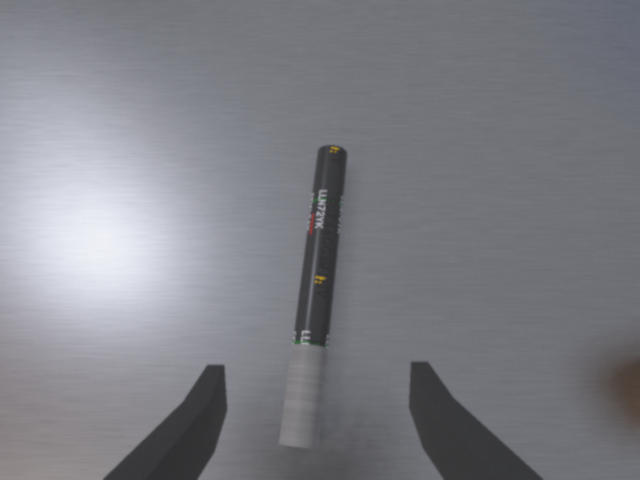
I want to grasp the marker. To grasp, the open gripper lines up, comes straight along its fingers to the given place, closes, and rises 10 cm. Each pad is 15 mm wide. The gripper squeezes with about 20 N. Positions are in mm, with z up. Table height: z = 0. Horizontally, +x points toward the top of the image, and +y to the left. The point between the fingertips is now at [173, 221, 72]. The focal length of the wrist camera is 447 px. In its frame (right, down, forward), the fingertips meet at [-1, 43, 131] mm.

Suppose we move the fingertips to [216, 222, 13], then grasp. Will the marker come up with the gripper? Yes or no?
Yes
